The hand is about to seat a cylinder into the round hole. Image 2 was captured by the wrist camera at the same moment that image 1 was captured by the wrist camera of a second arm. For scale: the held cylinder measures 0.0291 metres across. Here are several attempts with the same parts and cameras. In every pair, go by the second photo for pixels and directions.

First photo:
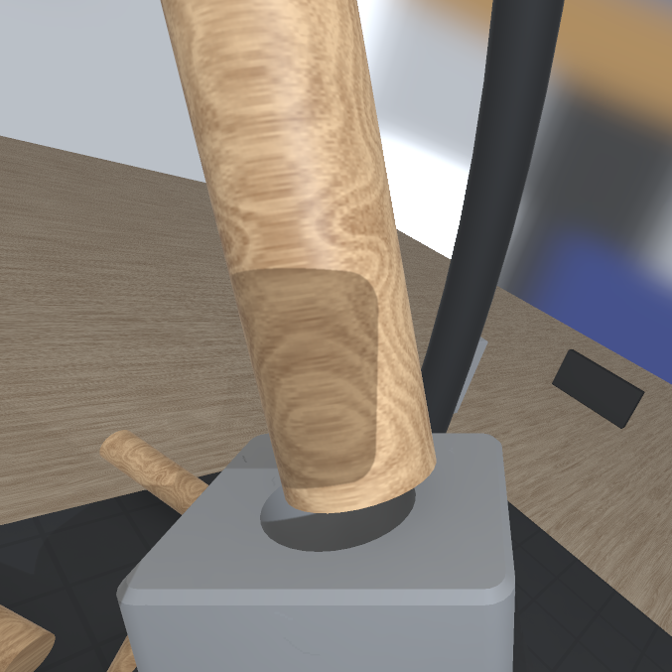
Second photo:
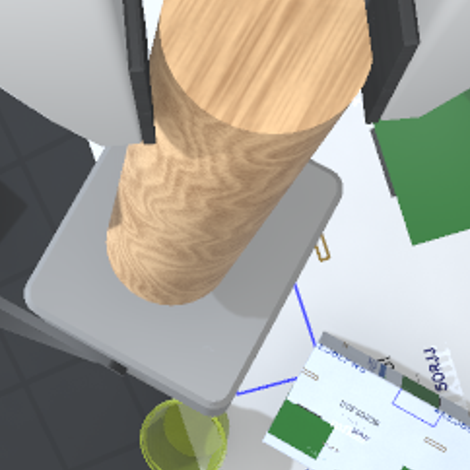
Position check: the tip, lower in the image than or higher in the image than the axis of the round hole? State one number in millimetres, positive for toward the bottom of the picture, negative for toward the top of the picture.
4.4
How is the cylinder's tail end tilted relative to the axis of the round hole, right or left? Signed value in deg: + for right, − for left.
9
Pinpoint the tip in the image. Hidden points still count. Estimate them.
(170, 242)
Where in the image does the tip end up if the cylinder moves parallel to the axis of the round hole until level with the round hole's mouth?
(170, 247)

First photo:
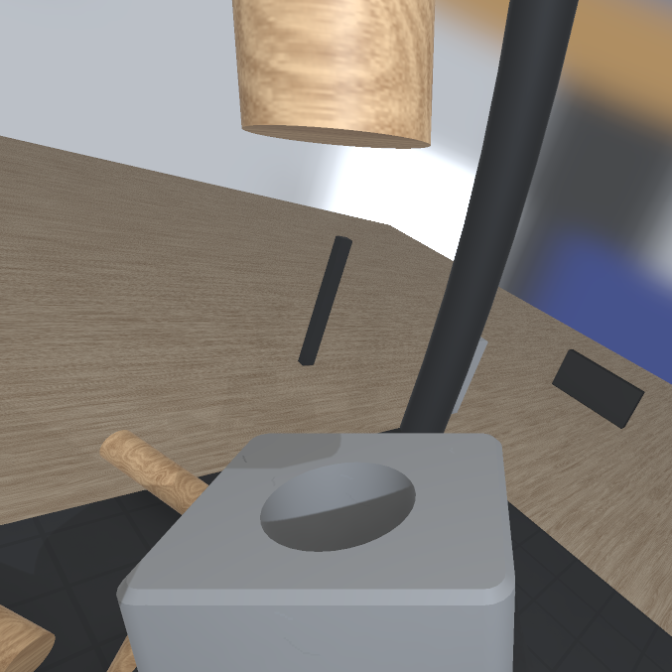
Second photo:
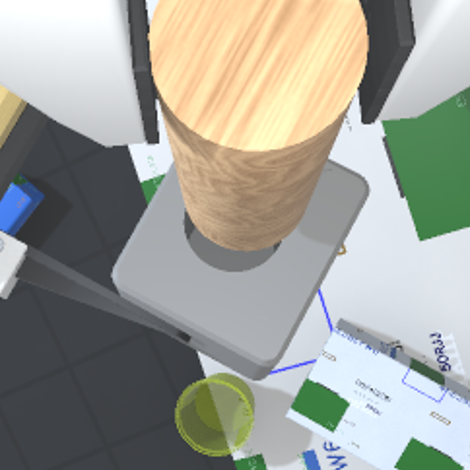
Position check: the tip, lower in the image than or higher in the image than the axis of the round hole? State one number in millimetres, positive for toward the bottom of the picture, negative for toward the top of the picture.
5.9
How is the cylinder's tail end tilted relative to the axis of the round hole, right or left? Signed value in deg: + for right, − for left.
-1
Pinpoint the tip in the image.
(246, 188)
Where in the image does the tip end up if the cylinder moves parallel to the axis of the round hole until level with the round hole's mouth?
(237, 241)
